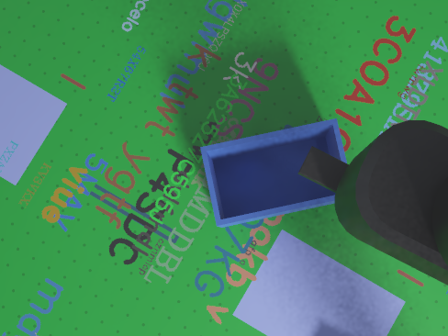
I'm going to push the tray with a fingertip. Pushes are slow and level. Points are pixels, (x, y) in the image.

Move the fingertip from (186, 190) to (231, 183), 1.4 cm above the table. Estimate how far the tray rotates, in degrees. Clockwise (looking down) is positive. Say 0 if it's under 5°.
0

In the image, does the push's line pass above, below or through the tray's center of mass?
Through it
